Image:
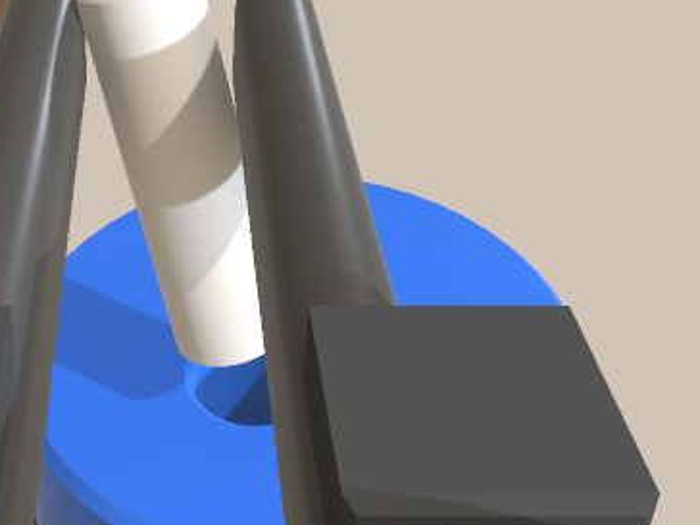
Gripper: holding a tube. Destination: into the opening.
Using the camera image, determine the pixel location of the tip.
[232, 329]

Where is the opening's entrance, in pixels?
[254, 372]

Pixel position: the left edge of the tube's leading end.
[176, 340]

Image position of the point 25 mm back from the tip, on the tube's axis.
[195, 196]

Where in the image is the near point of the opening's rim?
[257, 420]

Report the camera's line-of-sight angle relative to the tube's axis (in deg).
56

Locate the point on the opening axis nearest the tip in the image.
[250, 300]

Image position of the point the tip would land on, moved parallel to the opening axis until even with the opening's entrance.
[236, 402]

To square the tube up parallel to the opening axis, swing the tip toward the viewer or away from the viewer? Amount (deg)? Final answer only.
7° away

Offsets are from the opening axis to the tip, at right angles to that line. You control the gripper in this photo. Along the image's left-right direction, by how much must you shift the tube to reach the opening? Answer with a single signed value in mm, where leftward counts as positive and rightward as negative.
-3 mm

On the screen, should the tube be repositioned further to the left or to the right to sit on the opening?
It should be repositioned further to the right.

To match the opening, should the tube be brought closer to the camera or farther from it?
Farther

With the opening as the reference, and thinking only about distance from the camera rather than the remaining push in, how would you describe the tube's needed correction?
Further from the camera

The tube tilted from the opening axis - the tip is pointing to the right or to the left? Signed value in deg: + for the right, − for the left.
+11

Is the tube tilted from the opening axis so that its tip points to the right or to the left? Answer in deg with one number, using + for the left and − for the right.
-11
